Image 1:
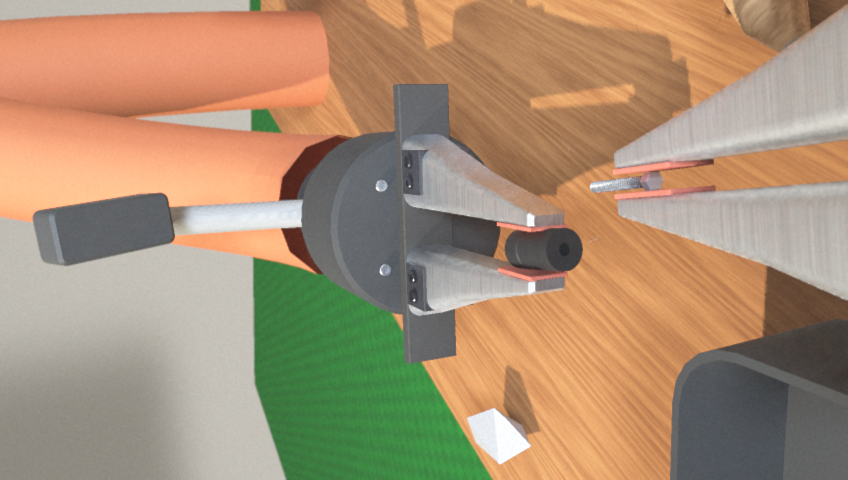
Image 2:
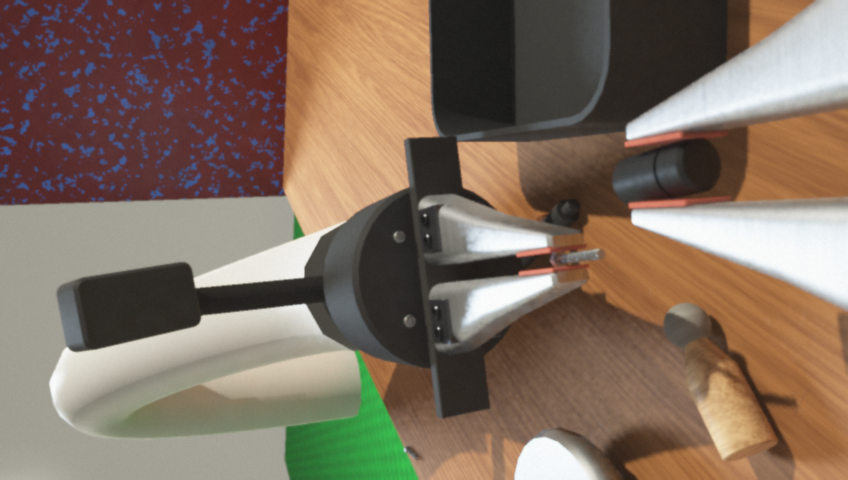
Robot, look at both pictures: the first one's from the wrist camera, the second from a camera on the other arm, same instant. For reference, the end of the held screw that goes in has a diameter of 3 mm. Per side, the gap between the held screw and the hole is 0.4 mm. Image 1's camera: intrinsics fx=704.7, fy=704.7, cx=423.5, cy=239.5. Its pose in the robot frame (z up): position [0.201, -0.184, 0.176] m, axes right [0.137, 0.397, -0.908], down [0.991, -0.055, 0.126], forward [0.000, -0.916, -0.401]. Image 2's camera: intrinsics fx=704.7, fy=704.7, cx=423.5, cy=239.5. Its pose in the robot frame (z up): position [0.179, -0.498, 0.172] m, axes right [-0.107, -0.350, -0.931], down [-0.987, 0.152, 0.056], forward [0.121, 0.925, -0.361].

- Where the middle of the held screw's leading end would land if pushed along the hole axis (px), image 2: [639, 248]
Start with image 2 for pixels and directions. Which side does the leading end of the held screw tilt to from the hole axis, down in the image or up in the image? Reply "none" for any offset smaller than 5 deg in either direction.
none
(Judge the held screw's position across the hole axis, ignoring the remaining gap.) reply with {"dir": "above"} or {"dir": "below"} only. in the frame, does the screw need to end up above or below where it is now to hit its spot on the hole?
{"dir": "above"}
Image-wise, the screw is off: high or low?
Low
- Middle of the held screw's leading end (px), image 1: [594, 187]
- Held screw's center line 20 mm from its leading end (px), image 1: [646, 181]
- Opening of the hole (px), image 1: [564, 249]
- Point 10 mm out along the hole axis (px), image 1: [586, 250]
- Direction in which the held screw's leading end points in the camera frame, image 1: [-0.41, 0.00, 0.91]
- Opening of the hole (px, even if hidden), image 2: [633, 181]
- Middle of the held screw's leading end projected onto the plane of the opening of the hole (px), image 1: [557, 191]
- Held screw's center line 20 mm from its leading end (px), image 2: [562, 259]
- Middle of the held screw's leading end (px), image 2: [601, 253]
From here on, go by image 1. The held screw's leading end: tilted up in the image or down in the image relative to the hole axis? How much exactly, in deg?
0 deg
